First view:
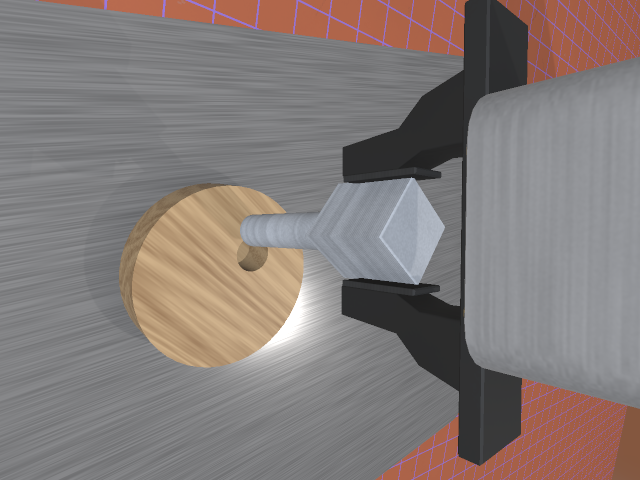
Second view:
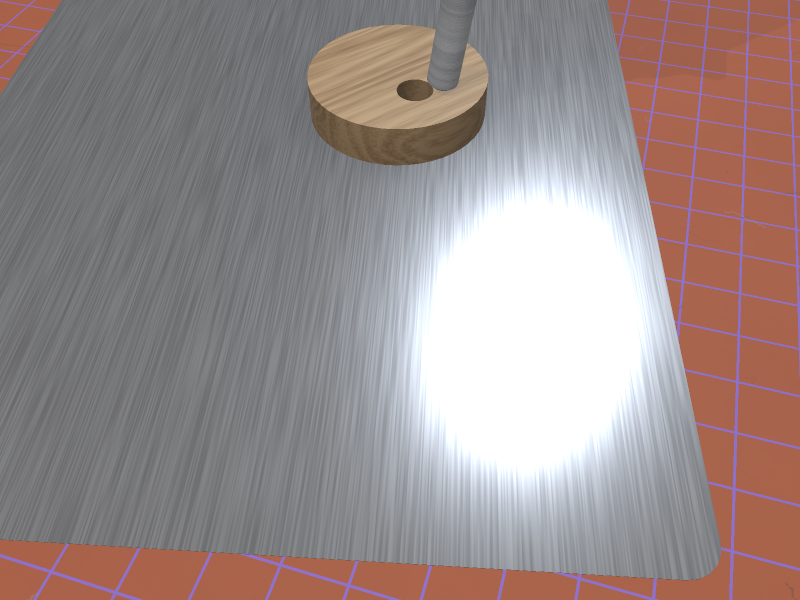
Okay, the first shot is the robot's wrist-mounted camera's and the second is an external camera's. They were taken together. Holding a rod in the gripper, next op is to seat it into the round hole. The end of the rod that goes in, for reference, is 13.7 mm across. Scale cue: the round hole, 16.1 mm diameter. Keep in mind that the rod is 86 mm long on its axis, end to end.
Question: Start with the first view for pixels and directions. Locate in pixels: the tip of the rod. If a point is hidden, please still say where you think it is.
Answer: (251, 230)
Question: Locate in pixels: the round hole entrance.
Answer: (252, 254)
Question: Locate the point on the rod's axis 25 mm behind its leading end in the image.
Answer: (286, 230)
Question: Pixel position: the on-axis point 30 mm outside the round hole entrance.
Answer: (290, 268)
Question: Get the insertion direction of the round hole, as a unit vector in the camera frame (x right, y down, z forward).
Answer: [-0.62, -0.16, 0.76]
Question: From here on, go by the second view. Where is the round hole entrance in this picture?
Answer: (415, 90)
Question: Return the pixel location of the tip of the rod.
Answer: (441, 83)
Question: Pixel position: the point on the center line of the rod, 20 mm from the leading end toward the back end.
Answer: (449, 44)
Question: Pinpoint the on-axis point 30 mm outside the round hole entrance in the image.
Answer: (415, 27)
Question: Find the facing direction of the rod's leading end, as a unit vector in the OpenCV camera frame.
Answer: [-0.12, 0.58, 0.81]
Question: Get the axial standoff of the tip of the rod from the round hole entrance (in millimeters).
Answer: 2.9
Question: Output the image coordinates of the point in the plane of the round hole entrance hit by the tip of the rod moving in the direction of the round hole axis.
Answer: (441, 89)
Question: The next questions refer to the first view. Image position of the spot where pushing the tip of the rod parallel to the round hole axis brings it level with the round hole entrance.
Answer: (248, 229)
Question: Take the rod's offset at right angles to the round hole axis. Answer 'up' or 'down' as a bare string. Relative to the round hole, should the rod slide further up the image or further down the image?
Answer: down
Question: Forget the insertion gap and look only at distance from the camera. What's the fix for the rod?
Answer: Move it away from the camera.
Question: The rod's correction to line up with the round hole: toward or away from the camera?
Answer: Away
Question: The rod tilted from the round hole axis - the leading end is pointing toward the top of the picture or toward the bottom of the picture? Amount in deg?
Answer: 8.4° down
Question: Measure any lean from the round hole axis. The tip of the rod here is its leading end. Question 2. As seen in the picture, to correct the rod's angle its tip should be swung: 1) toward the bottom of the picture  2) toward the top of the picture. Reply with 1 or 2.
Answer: 2
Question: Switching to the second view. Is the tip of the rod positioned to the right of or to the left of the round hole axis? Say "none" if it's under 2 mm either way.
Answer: right
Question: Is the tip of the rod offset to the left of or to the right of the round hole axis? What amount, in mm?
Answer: 11.6 mm right
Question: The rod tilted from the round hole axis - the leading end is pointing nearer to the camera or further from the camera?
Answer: further
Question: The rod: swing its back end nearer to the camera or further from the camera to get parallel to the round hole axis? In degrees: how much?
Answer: 4.4° further
